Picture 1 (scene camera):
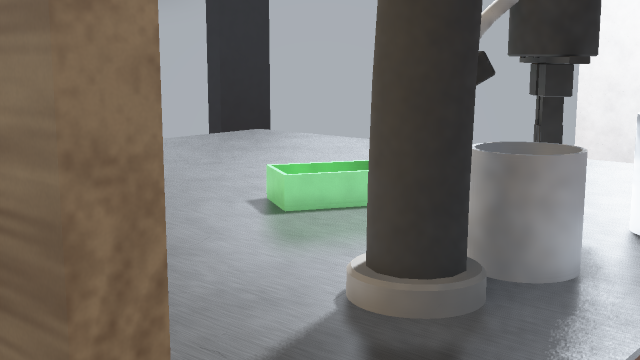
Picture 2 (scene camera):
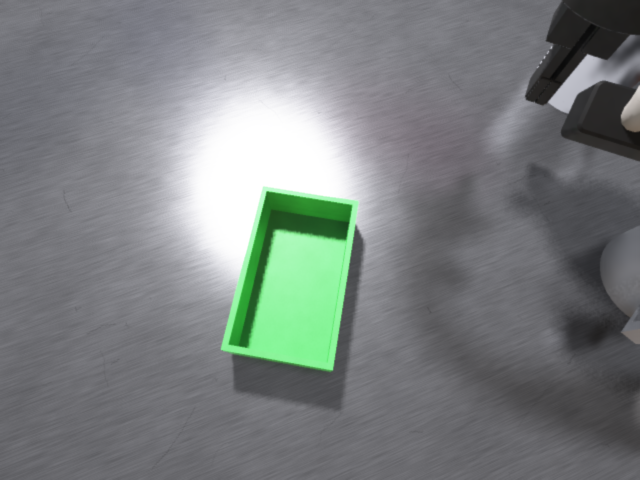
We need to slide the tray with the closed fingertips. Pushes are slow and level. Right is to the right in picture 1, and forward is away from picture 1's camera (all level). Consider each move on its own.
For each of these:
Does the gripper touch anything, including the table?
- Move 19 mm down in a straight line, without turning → No
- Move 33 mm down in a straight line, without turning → No
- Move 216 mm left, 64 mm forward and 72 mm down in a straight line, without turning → Yes
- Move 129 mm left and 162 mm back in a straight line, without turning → Yes
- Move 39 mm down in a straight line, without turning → No
